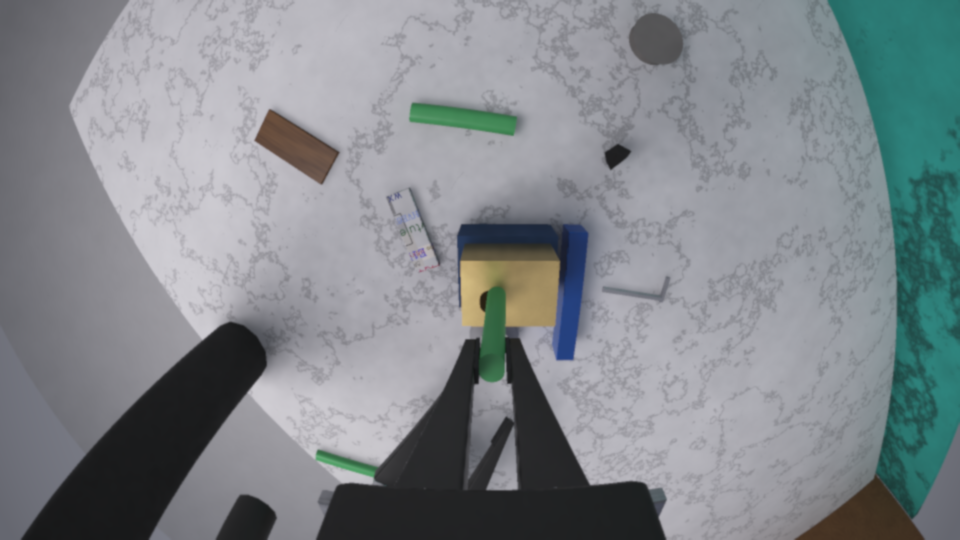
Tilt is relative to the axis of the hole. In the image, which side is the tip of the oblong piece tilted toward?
Right

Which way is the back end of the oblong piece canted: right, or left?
It's canted left.

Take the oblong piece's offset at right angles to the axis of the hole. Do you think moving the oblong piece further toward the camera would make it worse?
Yes

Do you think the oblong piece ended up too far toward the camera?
Yes

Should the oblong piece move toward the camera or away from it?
away

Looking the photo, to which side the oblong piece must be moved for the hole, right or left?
Left
